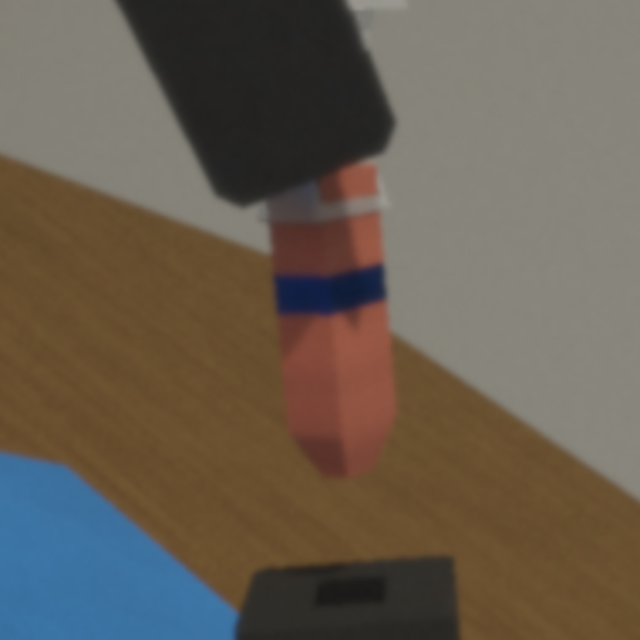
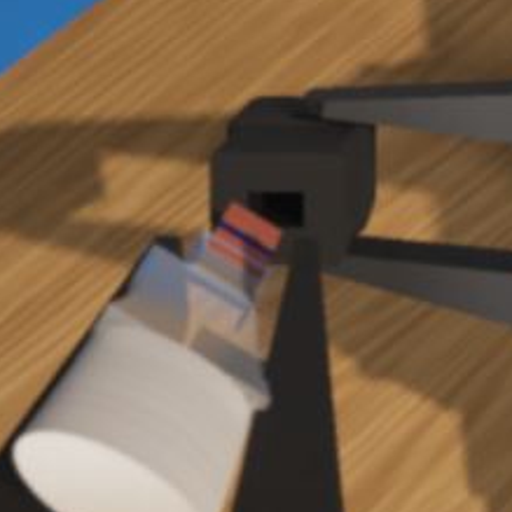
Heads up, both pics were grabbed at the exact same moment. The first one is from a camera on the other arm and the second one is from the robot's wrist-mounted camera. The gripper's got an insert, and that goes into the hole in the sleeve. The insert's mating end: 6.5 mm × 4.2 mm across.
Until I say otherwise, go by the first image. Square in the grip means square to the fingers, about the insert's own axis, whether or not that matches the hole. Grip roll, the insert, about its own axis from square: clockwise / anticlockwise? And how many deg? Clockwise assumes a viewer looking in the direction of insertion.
32 degrees clockwise
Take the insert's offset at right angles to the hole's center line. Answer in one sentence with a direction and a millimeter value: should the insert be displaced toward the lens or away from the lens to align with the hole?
It should be displaced 2 mm toward the lens.
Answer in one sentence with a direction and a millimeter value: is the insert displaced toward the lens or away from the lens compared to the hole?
It is displaced 2 mm away from the lens.
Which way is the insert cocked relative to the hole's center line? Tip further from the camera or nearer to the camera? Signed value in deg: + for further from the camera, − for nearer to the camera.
2
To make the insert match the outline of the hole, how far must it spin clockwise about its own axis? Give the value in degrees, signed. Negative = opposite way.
-32
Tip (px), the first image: (347, 472)
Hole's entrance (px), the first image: (350, 591)
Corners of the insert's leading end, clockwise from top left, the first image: (321, 477), (348, 466), (373, 468), (347, 479)
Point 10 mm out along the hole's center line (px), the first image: (338, 446)
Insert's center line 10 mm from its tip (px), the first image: (334, 326)
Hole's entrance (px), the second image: (276, 209)
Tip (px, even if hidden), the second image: (251, 223)
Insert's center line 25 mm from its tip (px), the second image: (217, 292)
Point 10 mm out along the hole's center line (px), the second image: (262, 231)
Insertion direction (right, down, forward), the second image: [0.04, -0.14, 0.99]
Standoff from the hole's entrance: 8 mm
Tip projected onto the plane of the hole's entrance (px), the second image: (262, 206)
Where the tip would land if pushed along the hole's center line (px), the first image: (357, 584)
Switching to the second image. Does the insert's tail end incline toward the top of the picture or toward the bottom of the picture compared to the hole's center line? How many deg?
0 degrees
